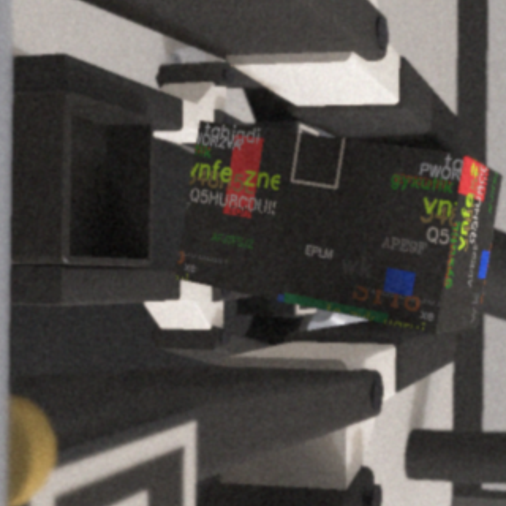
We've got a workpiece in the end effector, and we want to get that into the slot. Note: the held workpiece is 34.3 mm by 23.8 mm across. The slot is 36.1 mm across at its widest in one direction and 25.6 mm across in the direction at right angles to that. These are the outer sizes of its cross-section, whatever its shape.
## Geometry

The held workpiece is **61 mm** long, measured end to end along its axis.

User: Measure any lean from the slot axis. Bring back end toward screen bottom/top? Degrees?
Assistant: Toward screen top, 8.3°
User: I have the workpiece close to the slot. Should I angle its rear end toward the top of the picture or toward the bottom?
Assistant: Top
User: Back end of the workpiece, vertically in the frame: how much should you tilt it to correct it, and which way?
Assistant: 8.3°, up
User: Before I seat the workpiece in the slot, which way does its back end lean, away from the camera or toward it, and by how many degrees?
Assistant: Toward the camera, by 6.9 degrees.
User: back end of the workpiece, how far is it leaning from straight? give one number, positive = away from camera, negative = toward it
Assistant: -6.9°
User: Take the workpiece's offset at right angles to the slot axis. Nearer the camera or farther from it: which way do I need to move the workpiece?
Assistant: Farther from it.
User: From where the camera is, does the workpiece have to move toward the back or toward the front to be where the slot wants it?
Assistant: back
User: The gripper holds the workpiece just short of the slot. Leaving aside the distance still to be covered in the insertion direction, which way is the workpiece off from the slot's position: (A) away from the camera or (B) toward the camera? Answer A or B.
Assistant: B
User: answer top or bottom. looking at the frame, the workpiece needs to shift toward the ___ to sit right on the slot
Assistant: top
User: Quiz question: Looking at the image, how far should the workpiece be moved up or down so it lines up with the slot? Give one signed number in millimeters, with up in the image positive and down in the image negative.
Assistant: +5 mm
